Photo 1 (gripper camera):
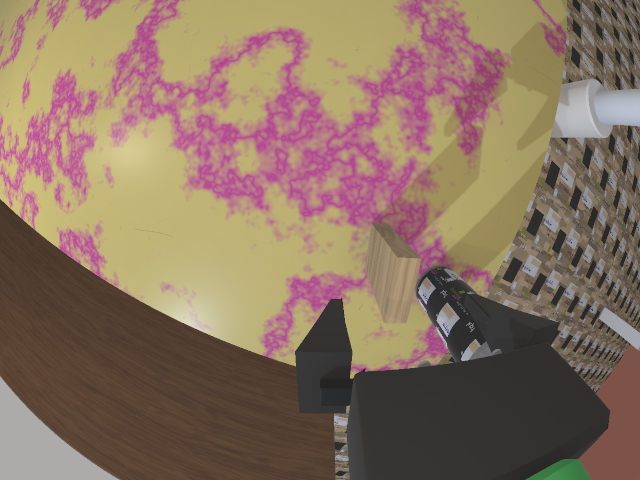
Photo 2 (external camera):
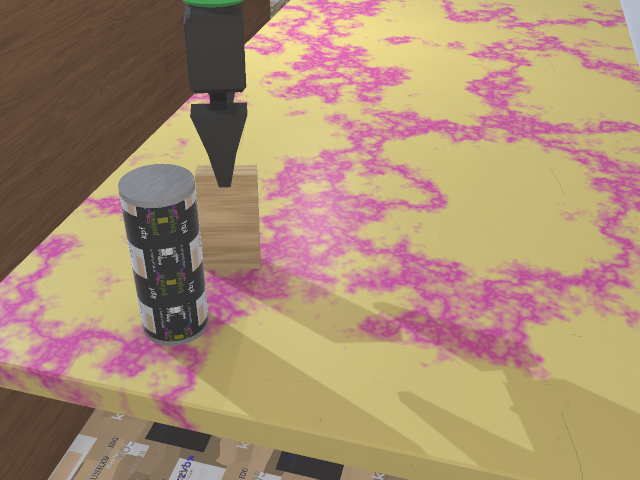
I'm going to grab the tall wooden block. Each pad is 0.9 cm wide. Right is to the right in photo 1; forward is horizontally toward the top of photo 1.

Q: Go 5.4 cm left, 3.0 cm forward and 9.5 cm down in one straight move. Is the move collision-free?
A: No.
